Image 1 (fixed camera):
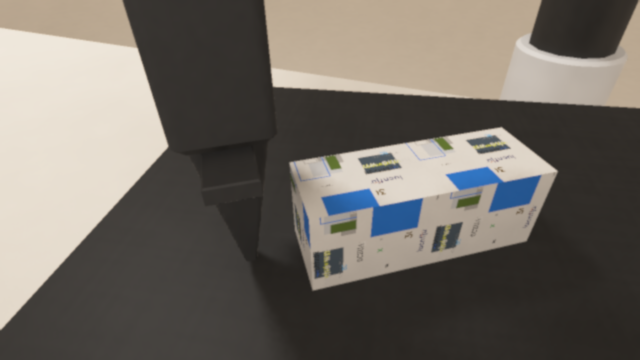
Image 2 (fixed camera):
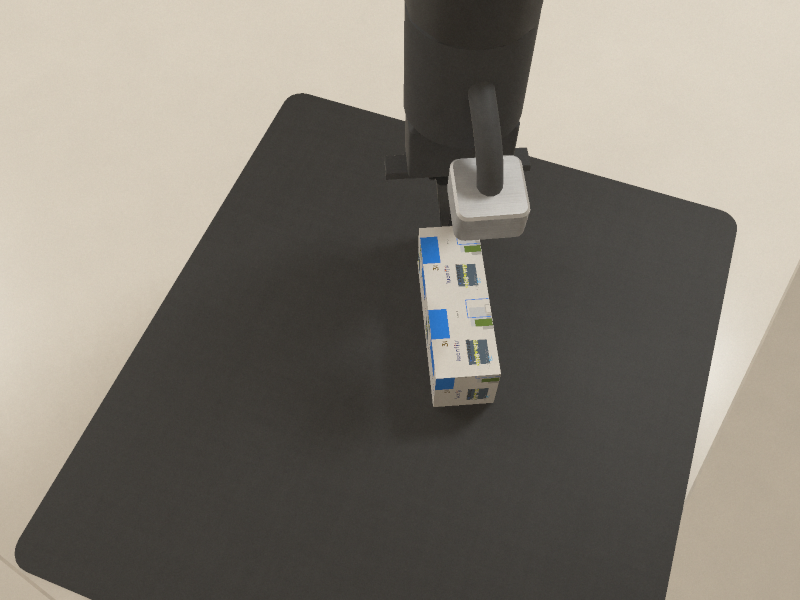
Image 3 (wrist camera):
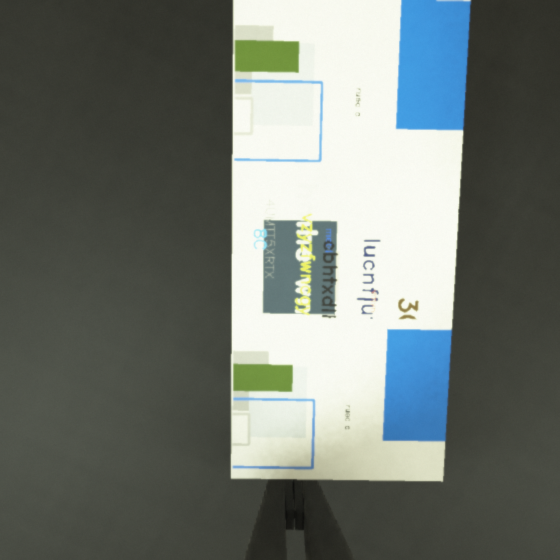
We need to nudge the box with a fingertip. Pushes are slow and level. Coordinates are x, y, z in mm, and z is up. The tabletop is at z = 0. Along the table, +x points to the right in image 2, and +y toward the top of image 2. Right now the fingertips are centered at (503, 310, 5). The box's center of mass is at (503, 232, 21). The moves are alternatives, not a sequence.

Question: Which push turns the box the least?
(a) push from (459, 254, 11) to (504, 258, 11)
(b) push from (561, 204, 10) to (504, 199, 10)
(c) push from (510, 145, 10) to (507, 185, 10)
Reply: (c)

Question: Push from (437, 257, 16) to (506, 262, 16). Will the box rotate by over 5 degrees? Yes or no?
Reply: Yes

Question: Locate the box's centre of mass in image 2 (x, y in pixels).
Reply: (455, 314)

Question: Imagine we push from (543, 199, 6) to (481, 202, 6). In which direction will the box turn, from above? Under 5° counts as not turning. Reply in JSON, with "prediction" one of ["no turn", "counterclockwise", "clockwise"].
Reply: {"prediction": "clockwise"}

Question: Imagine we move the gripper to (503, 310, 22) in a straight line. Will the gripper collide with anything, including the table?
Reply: No.

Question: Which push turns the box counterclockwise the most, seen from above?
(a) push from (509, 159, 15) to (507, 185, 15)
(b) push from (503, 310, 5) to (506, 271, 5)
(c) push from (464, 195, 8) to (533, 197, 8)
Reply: (c)

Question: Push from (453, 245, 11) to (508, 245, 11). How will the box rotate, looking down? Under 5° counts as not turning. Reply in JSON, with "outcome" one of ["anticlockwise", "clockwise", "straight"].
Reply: {"outcome": "clockwise"}

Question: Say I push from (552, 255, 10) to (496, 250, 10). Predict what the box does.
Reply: It slides, and turns counterclockwise by about 30° (seen from above).

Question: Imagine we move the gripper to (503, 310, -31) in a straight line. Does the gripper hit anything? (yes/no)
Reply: yes

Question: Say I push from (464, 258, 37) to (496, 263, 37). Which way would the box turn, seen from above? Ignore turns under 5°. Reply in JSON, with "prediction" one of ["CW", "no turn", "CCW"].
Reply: {"prediction": "CW"}
